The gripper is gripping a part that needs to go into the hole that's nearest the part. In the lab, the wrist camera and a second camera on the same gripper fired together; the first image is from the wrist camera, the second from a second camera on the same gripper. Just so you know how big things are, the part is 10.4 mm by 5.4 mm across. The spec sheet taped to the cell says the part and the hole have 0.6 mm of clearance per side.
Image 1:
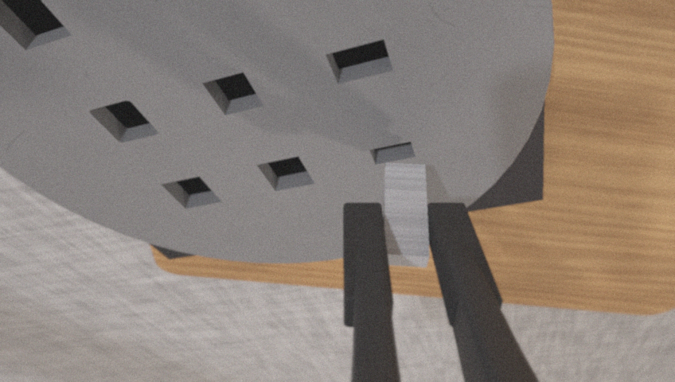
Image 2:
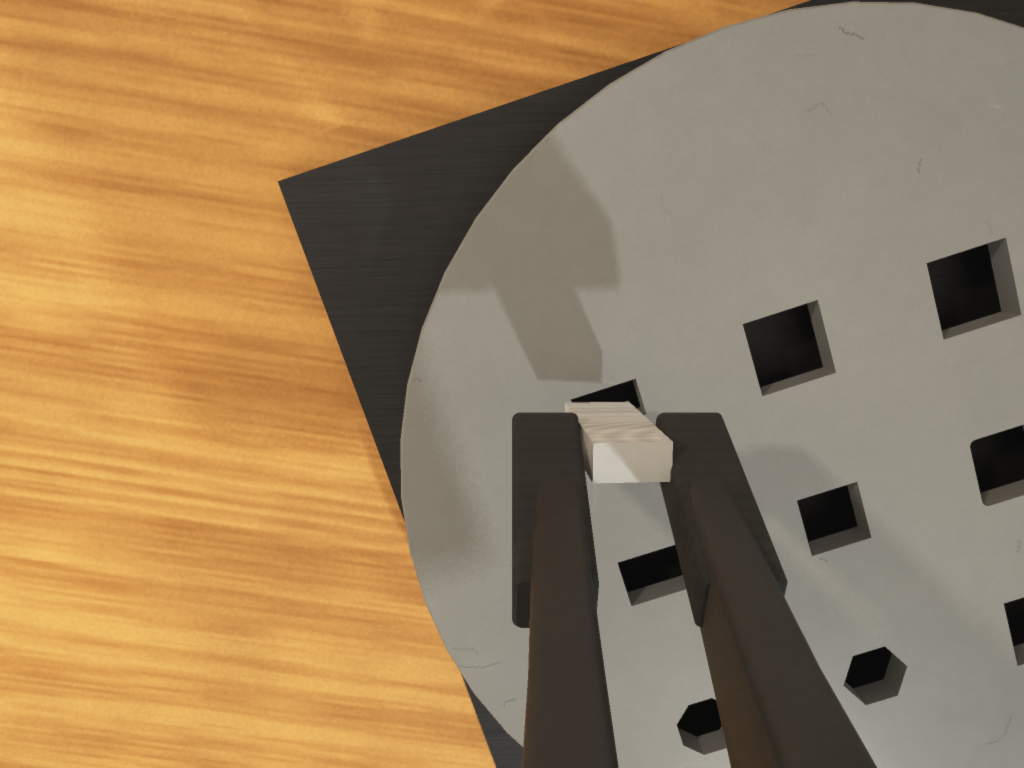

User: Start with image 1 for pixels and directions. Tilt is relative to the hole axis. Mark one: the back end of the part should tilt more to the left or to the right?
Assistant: right
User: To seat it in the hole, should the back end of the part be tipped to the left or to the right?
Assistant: right
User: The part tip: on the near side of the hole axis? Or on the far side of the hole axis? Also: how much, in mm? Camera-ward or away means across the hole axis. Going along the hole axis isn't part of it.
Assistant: 0 mm
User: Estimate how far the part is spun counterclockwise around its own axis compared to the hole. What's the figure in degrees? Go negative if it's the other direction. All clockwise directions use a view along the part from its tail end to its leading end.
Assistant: -18
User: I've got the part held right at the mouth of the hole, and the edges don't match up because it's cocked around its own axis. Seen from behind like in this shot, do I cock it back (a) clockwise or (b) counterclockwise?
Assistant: b
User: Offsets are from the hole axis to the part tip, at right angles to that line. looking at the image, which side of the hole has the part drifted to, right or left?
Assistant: right
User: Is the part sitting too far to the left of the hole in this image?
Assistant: No
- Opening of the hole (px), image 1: (392, 153)
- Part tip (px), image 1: (404, 170)
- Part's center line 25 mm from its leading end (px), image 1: (405, 252)
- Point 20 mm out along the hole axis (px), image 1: (396, 212)
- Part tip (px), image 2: (596, 418)
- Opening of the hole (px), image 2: (608, 406)
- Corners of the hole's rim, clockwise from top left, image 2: (570, 399), (635, 378), (646, 414), (581, 434)
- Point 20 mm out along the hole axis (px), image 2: (627, 436)
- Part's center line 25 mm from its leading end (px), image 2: (629, 458)
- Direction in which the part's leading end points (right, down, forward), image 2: [-0.07, -0.17, 0.98]
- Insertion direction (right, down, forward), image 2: [-0.02, -0.19, 0.98]
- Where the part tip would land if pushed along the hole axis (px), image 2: (592, 409)
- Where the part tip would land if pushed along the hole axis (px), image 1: (402, 152)
